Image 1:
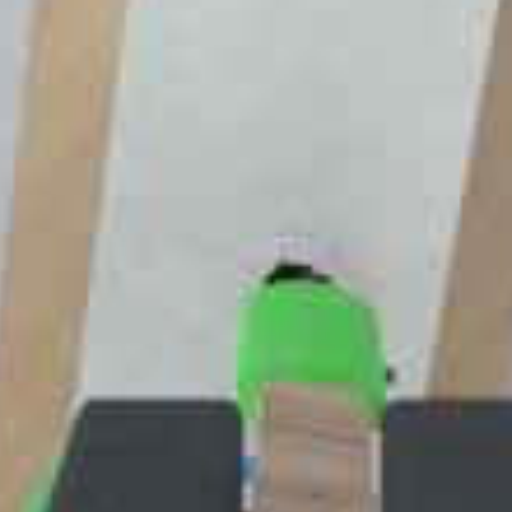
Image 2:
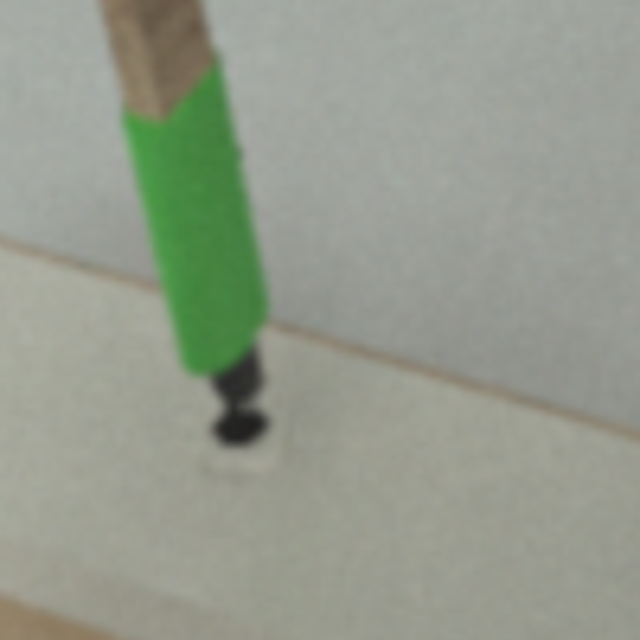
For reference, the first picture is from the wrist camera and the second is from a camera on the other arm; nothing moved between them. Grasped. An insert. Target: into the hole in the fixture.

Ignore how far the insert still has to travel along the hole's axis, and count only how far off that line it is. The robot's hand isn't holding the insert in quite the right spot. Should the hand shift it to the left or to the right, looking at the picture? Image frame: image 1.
It should shift it to the left.

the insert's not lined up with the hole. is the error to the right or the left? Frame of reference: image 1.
to the right
